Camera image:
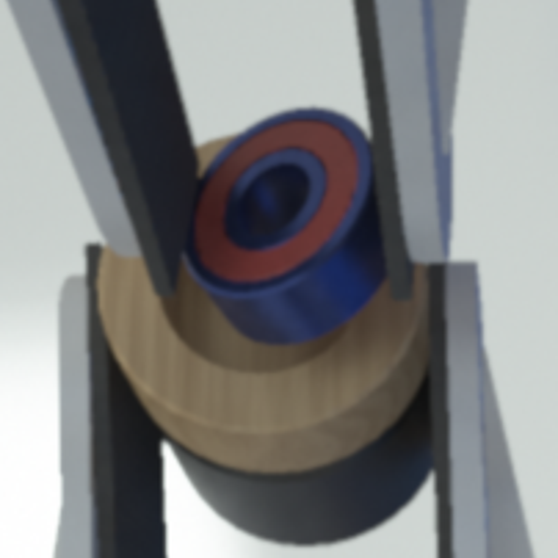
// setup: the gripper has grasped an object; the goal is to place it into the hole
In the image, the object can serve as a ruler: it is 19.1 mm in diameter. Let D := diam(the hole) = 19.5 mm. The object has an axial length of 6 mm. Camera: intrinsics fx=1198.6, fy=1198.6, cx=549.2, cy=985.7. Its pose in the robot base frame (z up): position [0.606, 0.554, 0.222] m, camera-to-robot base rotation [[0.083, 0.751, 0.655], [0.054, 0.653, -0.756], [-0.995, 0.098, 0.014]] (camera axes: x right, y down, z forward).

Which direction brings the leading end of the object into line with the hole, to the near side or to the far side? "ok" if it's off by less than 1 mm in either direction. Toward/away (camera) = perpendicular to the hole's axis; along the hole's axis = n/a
Far side
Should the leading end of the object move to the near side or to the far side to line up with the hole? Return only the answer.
Far side
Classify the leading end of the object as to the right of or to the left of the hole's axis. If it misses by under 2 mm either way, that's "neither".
Right
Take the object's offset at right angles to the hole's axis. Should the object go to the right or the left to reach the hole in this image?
The left
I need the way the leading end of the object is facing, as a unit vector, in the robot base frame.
[0.79, -0.54, -0.28]
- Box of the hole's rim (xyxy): [158, 182, 364, 372]
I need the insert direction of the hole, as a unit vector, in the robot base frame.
[0.74, -0.67, 0.02]
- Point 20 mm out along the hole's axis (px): (198,93)
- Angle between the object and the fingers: 21°
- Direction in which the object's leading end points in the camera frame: [0.31, 0.22, 0.92]
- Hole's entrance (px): (261,276)
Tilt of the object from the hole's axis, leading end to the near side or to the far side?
Near side
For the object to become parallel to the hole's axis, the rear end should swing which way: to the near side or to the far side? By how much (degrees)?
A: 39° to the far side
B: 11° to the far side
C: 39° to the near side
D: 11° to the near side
D
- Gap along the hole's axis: 3.3 mm
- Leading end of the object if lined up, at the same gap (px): (252,251)
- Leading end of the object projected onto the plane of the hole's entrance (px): (315,278)
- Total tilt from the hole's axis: 19°
